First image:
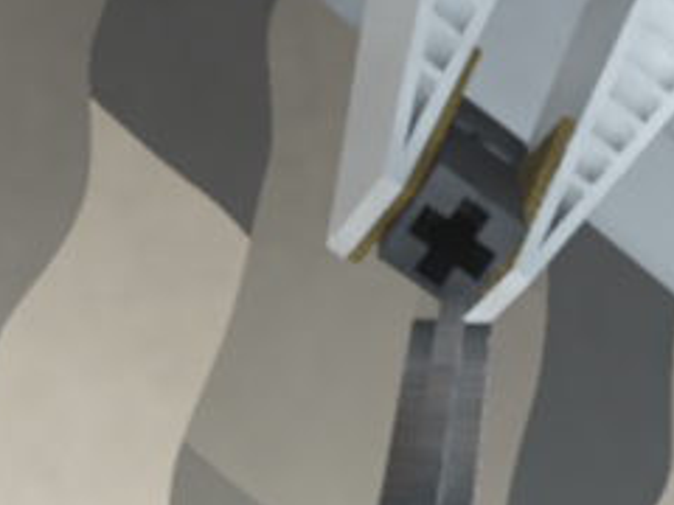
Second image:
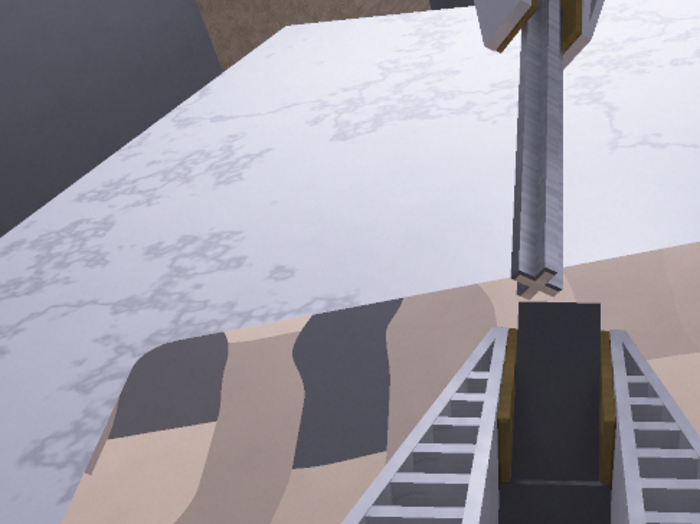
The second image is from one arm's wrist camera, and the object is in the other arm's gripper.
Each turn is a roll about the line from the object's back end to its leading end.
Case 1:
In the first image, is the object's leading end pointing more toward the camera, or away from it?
Away
